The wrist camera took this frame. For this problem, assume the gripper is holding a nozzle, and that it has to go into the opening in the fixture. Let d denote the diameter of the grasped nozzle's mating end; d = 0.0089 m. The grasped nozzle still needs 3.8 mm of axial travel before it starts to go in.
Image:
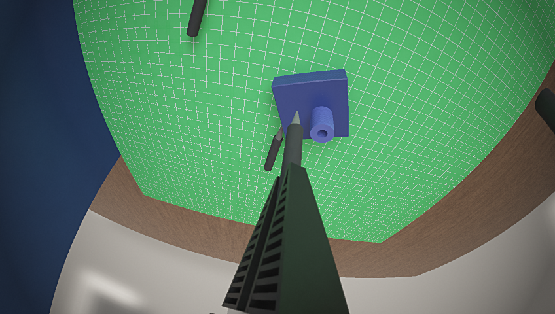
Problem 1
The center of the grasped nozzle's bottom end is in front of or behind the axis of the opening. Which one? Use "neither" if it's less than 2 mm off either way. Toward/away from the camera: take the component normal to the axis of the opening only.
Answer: in front
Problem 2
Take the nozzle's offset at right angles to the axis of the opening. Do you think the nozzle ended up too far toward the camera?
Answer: Yes
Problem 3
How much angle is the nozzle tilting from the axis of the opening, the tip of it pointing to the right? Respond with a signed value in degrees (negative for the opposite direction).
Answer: -0.2
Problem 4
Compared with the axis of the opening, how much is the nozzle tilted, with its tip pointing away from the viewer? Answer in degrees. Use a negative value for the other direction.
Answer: +0.2
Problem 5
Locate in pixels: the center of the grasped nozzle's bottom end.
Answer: (297, 111)
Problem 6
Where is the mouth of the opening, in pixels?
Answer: (322, 133)
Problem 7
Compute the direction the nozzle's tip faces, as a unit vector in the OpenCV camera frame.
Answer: [0.12, -0.73, 0.68]
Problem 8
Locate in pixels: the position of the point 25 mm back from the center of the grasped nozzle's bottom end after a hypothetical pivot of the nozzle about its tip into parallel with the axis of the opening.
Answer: (294, 131)
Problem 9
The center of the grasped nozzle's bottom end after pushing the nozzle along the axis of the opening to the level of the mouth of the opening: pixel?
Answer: (297, 109)
